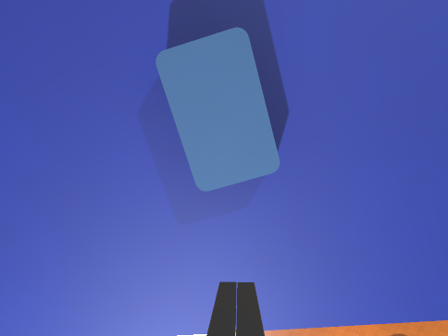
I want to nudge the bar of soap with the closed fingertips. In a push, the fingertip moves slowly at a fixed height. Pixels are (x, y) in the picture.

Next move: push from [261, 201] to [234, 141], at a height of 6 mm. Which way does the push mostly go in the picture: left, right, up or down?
up

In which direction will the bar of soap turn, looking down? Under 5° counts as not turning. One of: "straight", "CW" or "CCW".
straight
